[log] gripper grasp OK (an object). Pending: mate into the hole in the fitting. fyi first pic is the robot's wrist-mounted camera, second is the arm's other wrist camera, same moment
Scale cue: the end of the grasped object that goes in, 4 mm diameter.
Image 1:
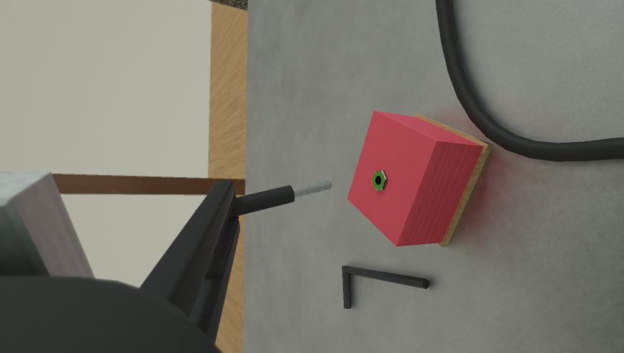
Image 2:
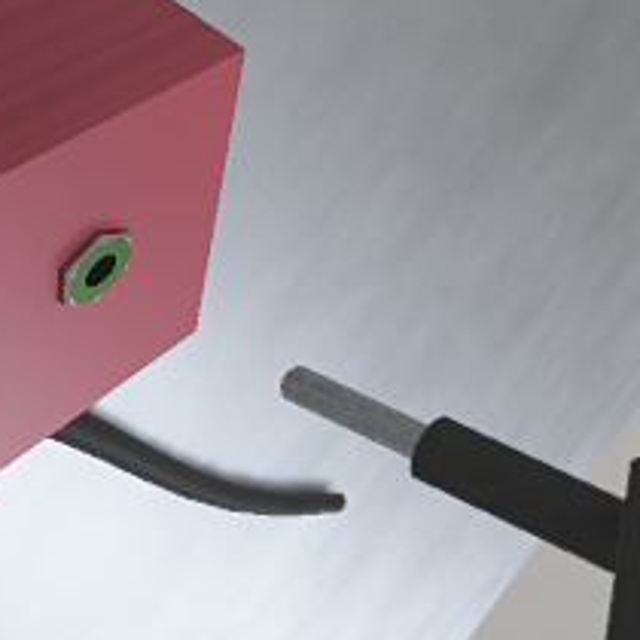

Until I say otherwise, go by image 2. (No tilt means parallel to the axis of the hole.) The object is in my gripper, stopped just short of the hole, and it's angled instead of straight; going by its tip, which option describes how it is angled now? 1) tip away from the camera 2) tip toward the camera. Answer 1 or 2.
1
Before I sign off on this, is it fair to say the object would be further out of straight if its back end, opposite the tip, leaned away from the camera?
No
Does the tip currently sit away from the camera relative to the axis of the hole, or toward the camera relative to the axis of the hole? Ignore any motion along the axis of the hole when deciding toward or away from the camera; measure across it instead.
toward
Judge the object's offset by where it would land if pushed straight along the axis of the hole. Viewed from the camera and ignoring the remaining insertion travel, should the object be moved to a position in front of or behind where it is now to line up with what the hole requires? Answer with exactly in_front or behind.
behind
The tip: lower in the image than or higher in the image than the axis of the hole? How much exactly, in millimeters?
higher, 2.0 mm
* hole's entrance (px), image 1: (378, 180)
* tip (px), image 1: (330, 184)
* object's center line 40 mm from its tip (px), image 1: (238, 206)
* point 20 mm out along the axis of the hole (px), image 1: (341, 179)
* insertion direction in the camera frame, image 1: [0.88, 0.03, 0.47]
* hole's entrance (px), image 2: (100, 270)
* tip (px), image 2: (289, 380)
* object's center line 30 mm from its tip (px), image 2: (530, 494)
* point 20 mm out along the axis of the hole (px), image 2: (248, 374)
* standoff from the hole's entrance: 24.6 mm
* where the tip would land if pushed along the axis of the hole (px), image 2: (105, 251)
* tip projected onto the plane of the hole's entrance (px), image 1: (376, 185)
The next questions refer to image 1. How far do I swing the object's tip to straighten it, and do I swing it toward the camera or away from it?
6.3°, away from the camera
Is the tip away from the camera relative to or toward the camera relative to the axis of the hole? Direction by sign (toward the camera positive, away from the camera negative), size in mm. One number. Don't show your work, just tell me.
-1.6
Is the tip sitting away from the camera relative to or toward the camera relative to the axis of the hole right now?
away
